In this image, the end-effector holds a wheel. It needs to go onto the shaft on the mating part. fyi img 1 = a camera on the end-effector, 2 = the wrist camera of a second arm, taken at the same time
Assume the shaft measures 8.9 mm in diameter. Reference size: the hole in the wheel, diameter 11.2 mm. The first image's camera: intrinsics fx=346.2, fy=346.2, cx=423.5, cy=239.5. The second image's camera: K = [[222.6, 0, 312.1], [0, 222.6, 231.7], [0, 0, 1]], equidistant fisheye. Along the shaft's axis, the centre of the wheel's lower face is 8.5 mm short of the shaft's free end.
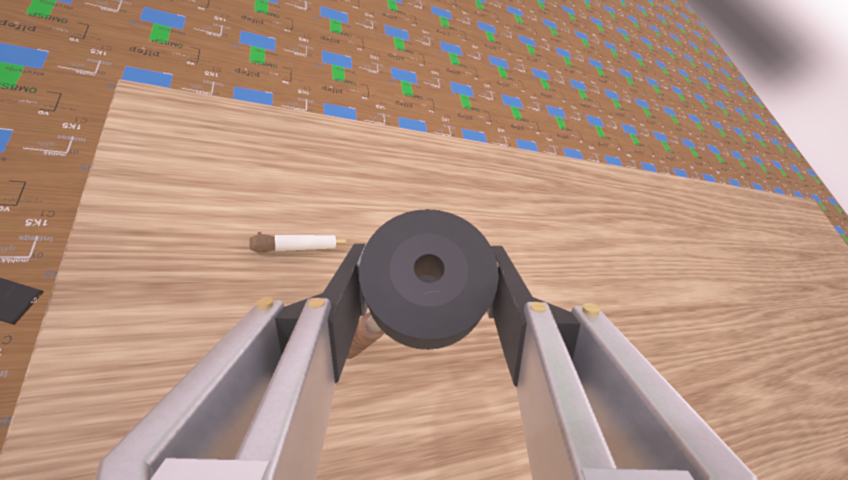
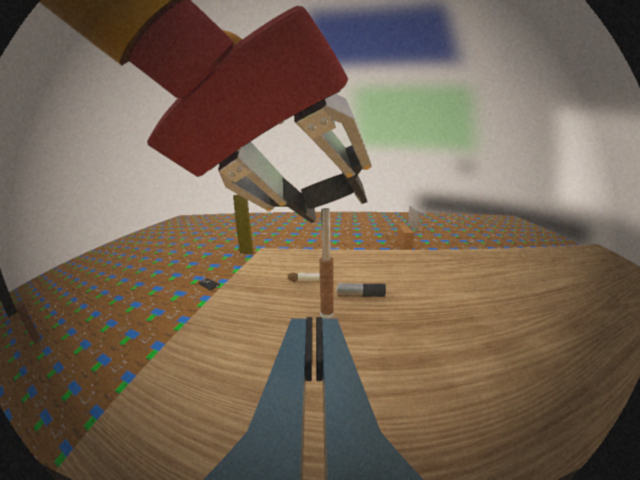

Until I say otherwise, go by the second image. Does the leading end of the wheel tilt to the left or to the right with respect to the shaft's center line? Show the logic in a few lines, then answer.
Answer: Leading end at (331, 200)
20 mm back along its center line: (324, 181)
If it were straight, that would be at (331, 179)
The difference has a component of 6.8 px to the left
At about 1.03 px/mm, that's 6.8 / 1.03 = 6.6 mm
Its rear end leans asin(6.6 / 20) = 19° that way, so its leading end points to the right
Answer: Right
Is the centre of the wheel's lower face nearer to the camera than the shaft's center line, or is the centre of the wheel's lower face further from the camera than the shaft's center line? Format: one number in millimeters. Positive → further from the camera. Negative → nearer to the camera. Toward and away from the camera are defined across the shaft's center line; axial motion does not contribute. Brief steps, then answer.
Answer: The second image: leading end at (331, 200), shaft at (325, 208)
The first image: leading end at (426, 287), shaft at (404, 295)
Let g be the gap along the axis, d the offset away from the second image's camera, and s the offset to the right in the second image
s ≈ 6.7 mm
In the second image it looks 8.4 mm out along the axis: 0.98 g + 0.18 d = 8.4
In the first image it looks 3.8 mm across the axis (down is positive): -0.83 d + 0.55 s = 3.8
Solving: g = 8.6 mm, d = -0.1 mm
Answer: -0.1
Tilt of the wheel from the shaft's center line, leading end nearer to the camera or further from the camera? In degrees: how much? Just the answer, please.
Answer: Nearer, 4°
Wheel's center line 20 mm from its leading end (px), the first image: (429, 269)
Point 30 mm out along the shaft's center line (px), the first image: (432, 269)
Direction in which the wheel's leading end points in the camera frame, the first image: [-0.04, 0.46, 0.89]
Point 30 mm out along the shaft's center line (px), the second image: (324, 178)
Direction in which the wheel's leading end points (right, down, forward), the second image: [0.36, 0.92, 0.17]
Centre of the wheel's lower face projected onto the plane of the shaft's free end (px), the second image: (332, 208)
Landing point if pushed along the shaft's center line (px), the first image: (419, 294)
